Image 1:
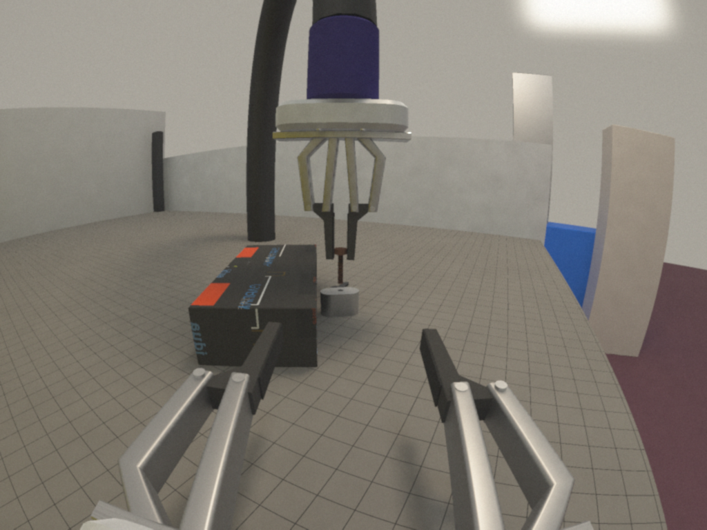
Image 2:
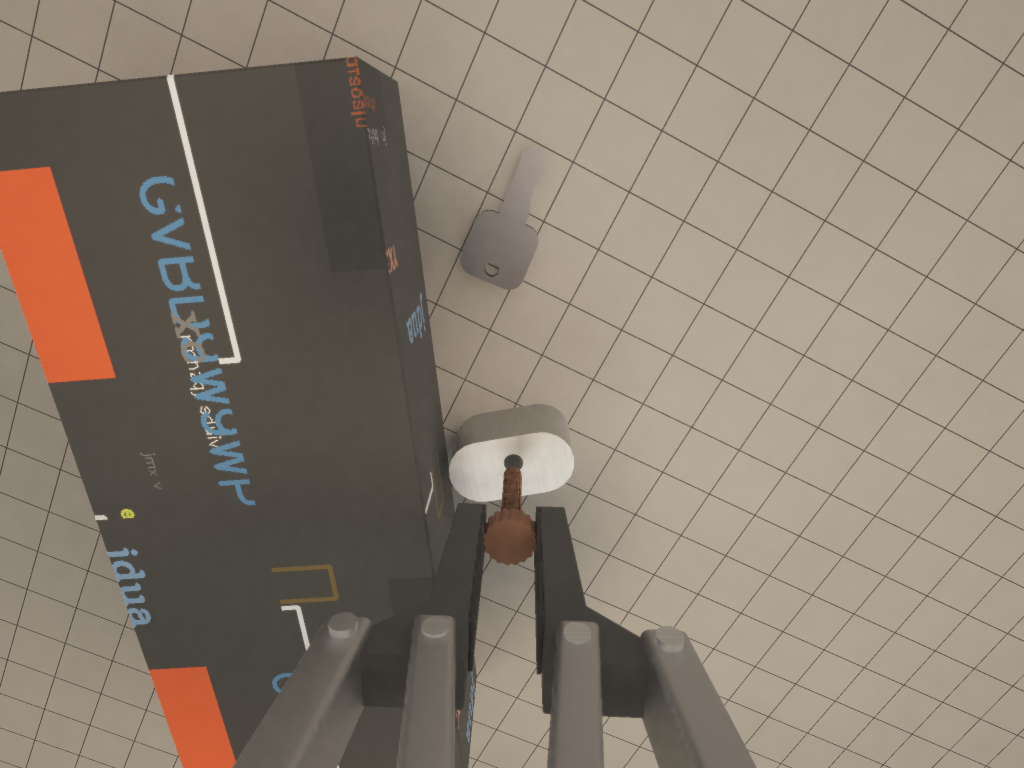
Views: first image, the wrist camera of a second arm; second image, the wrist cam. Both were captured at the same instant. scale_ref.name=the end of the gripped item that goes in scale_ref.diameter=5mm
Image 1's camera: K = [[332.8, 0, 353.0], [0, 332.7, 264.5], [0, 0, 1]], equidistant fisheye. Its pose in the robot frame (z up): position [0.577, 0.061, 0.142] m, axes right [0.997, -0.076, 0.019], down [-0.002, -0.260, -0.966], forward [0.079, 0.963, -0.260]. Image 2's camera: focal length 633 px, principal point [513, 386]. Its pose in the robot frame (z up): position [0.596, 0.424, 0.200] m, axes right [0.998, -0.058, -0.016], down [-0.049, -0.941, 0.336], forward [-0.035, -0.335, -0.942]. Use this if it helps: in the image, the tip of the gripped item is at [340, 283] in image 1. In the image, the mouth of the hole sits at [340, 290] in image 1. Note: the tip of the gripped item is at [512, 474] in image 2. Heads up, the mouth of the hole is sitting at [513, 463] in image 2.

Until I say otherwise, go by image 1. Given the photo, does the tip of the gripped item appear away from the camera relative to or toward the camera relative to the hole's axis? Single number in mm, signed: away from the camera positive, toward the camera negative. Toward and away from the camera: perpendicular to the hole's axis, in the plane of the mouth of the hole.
0.0
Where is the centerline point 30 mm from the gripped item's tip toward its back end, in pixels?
[340, 250]
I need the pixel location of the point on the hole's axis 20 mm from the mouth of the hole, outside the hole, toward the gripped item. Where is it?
[340, 269]
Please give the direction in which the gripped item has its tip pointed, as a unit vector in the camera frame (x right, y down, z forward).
[-0.02, 0.96, 0.26]
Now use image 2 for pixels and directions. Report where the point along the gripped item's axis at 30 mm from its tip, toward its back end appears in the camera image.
[510, 537]
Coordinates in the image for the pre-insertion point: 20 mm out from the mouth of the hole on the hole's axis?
[512, 499]
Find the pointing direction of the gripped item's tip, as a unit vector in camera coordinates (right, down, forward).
[0.02, -0.34, 0.94]
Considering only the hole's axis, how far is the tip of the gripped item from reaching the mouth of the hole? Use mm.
6.7 mm
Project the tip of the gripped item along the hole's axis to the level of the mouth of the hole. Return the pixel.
[513, 463]
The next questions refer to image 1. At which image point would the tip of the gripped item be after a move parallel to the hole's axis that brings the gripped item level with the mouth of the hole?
[340, 290]
